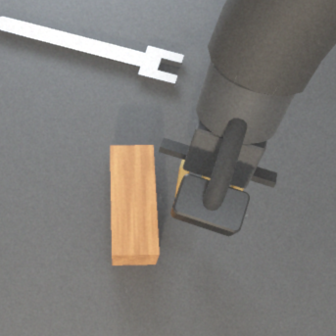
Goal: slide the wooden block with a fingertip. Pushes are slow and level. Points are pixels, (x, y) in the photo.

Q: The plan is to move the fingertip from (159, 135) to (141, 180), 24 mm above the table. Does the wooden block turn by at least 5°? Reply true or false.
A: false
